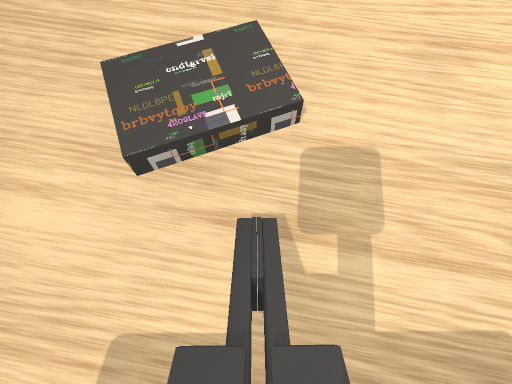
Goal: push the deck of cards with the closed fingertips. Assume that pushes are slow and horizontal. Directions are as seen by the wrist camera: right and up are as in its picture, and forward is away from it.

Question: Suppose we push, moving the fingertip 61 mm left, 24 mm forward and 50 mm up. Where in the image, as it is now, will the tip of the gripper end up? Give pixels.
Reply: (134, 125)

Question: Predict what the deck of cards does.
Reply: It slides, and turns clockwise by about 25° (seen from above).

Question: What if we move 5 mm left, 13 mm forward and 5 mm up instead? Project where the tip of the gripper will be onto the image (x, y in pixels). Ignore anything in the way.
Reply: (246, 217)
